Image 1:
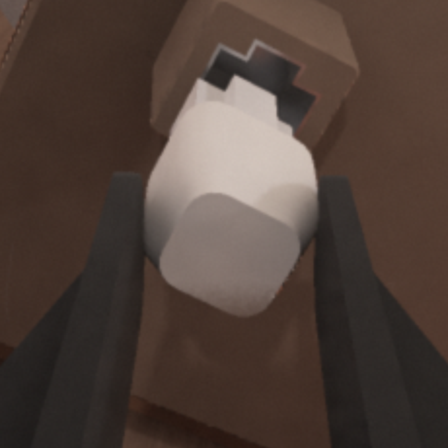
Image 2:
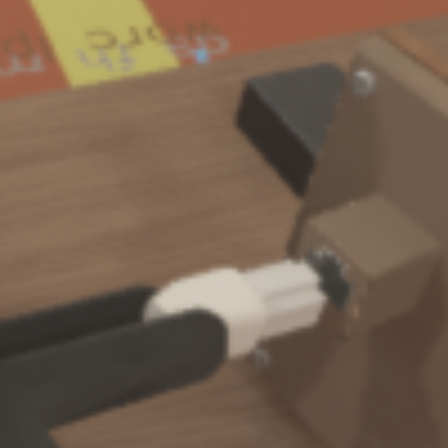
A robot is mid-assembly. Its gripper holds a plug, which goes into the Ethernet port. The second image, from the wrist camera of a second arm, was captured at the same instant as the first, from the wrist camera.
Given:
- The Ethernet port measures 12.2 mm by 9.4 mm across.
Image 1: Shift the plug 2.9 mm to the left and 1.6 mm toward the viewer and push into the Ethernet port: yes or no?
No. That move goes the wrong way. Tilt the plug's rear end 5° away from the viewer, pivoting on its tip. Shift the plug 2.9 mm to the right and 1.6 mm toward the viewer. Then push it straight in.
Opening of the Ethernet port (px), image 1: [253, 99]
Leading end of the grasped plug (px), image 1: [231, 127]
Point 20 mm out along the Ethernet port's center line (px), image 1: [264, 179]
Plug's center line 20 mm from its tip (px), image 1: [230, 196]
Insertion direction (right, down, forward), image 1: [-0.04, -0.56, 0.83]
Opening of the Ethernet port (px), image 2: [325, 280]
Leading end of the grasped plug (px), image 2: [303, 291]
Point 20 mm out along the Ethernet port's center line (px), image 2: [243, 313]
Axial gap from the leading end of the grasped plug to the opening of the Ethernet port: 3.2 mm
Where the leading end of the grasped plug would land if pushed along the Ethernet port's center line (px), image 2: [316, 286]
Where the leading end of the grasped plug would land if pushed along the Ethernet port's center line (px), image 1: [230, 115]
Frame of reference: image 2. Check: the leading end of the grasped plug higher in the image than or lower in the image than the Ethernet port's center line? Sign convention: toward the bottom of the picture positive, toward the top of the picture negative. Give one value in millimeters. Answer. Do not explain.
0.4
